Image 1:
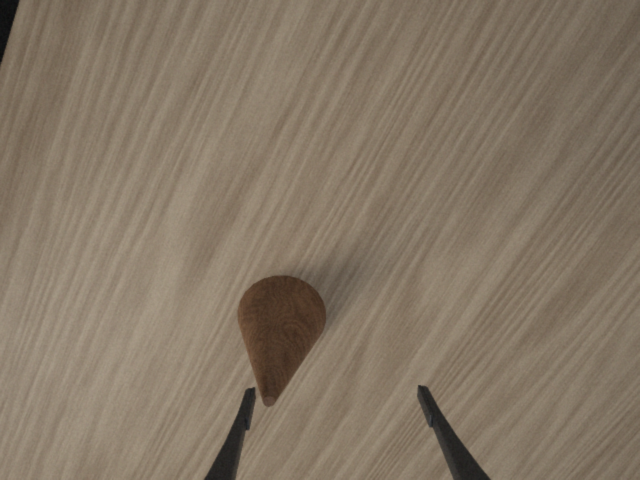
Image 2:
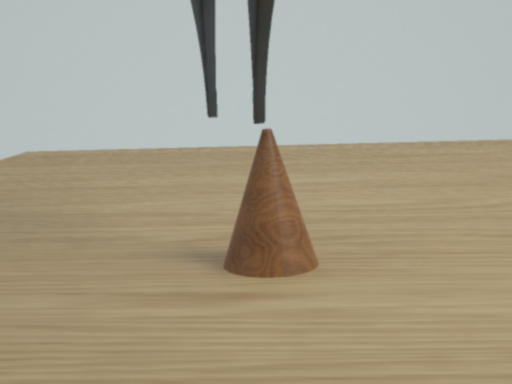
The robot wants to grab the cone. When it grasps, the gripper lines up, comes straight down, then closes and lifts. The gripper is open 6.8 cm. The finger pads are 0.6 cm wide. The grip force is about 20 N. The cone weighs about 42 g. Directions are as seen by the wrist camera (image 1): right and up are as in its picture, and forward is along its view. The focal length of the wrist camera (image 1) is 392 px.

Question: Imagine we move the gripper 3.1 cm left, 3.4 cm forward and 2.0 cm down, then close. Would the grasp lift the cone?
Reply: No.

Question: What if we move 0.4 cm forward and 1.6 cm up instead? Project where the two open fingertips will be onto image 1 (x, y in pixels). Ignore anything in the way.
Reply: (257, 350) and (414, 348)

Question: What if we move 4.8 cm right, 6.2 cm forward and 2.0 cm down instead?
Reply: (356, 385) and (472, 383)

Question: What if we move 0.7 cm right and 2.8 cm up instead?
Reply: (273, 325) and (435, 324)

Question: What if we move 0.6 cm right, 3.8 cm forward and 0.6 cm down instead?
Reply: (279, 375) and (410, 373)

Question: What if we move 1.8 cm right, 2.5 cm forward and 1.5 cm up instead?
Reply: (301, 342) and (441, 340)

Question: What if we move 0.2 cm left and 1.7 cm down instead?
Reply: (250, 432) and (412, 429)

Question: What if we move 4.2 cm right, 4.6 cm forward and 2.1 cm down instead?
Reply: (348, 397) and (474, 396)

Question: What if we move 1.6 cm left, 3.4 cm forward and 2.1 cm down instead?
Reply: (235, 408) and (369, 406)
